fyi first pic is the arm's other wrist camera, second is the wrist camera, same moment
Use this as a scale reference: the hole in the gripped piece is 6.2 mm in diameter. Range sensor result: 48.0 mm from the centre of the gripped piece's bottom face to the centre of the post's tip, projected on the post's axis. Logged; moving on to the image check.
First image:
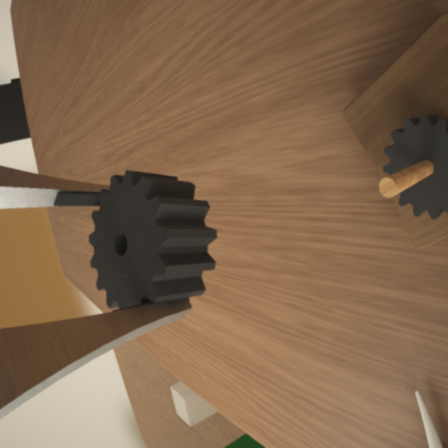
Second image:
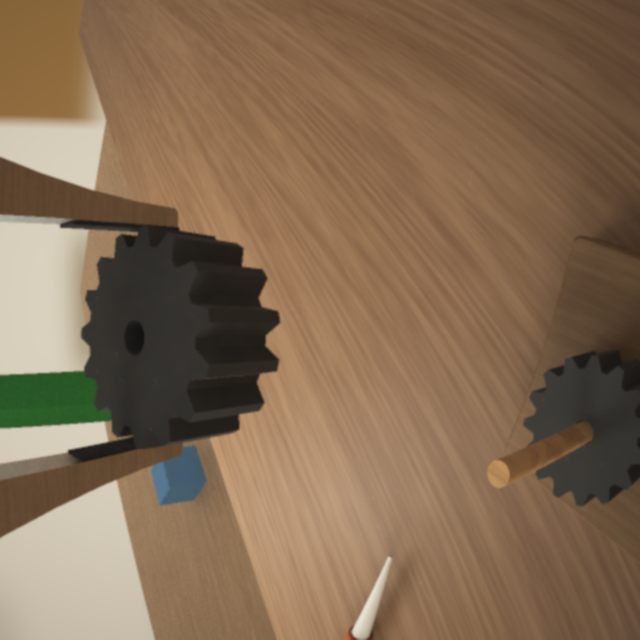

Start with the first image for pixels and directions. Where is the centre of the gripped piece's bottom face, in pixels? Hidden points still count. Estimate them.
(167, 243)
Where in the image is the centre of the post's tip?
(387, 187)
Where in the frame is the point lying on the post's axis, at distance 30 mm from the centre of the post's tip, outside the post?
(333, 213)
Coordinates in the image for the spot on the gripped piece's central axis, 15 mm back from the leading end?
(123, 244)
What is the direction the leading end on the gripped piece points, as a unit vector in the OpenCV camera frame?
[0.81, 0.02, 0.58]
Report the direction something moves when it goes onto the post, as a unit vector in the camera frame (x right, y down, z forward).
[0.88, -0.26, 0.40]
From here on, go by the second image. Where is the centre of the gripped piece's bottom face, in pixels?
(202, 337)
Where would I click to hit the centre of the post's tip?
(498, 474)
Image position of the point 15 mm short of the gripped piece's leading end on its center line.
(138, 337)
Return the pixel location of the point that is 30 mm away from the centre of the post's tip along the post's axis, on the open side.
(391, 516)
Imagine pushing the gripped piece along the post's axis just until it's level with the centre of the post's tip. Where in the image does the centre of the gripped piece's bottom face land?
(389, 324)
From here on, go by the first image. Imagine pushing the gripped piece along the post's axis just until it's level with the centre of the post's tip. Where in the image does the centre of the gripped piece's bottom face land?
(279, 205)
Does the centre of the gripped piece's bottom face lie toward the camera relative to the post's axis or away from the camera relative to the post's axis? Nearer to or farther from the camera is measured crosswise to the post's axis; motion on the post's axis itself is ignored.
Away
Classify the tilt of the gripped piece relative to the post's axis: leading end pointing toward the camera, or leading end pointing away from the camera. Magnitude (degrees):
Away, 15°
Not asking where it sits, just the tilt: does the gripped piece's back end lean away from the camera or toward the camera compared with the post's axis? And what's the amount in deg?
Toward, 15°
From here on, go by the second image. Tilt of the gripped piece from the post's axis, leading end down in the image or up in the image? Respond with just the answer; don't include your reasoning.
Up
